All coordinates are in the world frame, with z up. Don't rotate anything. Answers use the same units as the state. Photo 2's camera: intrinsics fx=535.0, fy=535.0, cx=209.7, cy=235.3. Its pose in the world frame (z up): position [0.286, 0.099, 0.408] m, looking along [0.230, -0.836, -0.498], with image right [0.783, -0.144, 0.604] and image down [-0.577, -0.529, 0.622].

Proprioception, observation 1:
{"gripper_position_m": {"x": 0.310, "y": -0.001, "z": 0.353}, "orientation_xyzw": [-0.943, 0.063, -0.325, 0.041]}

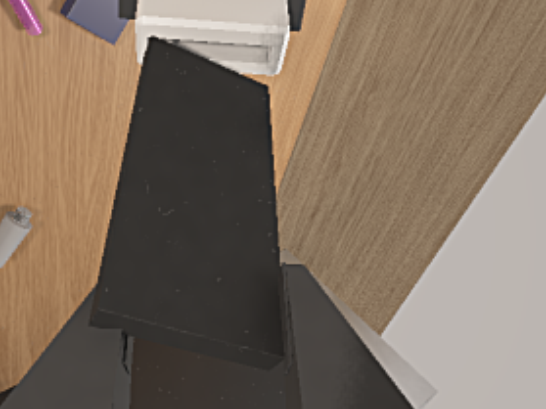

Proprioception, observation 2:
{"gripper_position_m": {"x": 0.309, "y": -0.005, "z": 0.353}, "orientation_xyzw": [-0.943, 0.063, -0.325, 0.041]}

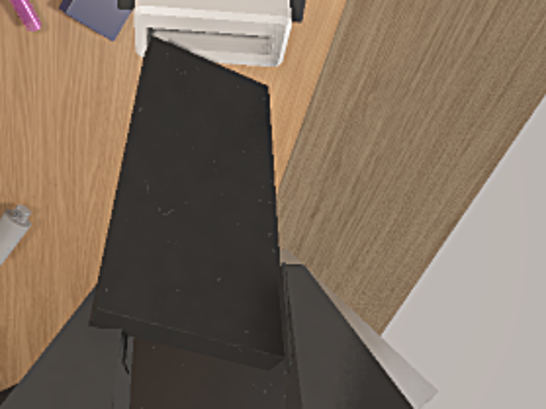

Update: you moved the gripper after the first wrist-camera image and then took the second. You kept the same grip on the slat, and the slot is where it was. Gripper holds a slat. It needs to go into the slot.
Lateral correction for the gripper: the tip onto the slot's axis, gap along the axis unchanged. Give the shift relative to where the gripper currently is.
{"x": 0.000, "y": 0.002, "z": 0.000}

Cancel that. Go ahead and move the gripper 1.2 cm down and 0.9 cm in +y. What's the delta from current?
{"x": 0.000, "y": 0.009, "z": -0.012}

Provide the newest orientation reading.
[-0.943, 0.063, -0.325, 0.041]
